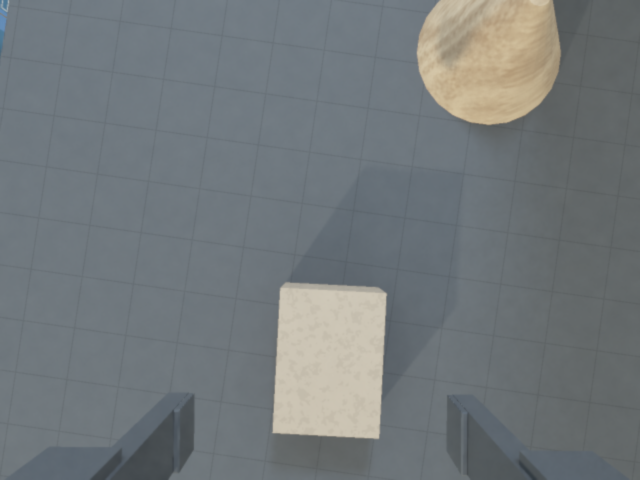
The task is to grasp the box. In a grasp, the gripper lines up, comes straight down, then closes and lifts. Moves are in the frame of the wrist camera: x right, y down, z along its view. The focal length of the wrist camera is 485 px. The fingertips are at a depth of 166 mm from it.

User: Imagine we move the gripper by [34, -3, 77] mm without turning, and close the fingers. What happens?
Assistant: A finger hits the box on the way in.
